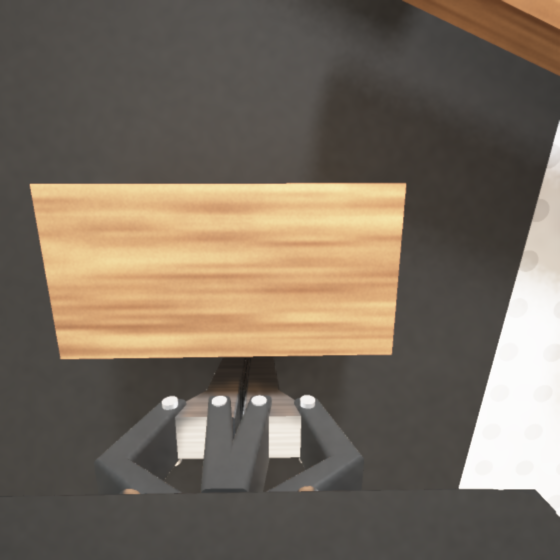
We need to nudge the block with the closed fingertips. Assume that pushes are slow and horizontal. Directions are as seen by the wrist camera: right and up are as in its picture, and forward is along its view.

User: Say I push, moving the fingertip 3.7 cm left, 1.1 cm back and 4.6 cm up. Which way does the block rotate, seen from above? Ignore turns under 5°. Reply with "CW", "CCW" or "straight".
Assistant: CW

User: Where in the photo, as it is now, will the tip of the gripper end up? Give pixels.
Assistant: (151, 263)
